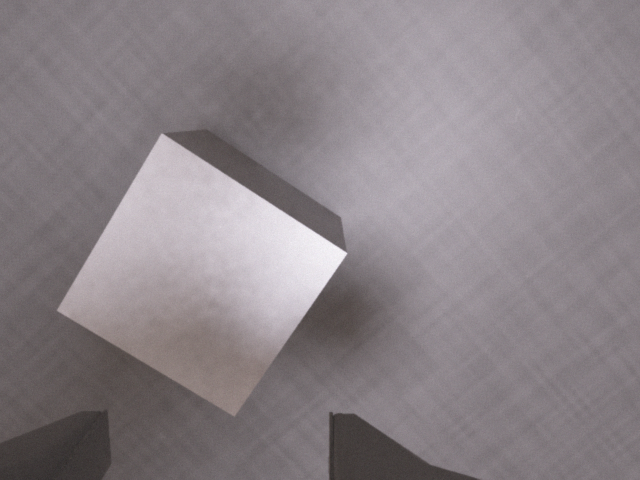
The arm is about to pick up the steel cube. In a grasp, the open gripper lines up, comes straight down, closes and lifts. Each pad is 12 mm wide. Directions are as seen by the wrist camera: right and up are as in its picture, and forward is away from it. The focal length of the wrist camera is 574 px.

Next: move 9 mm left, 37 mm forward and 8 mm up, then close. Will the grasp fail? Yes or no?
Yes

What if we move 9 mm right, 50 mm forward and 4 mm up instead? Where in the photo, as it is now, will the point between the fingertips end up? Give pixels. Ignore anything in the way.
[281, 363]

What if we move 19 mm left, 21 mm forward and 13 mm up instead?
[152, 351]

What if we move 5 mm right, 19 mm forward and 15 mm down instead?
[257, 475]
